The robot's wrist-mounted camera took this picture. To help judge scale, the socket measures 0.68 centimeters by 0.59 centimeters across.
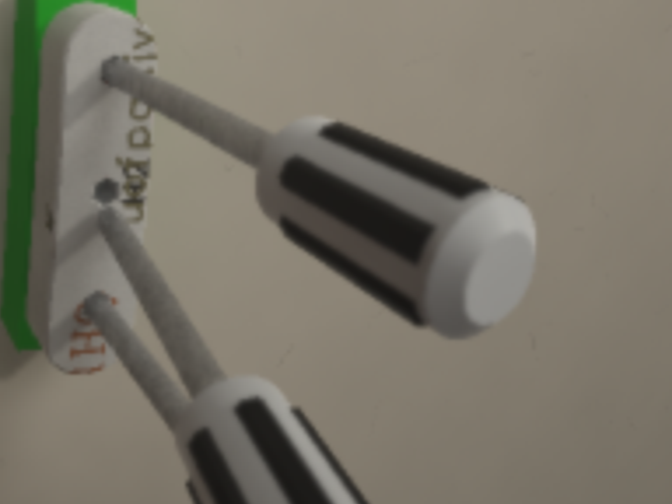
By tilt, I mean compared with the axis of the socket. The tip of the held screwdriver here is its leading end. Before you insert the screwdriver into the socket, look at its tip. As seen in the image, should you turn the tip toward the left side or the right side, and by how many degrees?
The left side, 7 degrees

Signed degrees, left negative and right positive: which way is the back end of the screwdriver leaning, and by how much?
-7°

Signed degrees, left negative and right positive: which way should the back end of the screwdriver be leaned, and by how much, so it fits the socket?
+7°

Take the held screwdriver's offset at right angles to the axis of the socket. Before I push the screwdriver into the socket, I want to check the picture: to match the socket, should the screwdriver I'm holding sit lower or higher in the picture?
higher

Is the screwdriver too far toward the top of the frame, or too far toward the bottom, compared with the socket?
Too far toward the bottom

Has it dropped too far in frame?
Yes
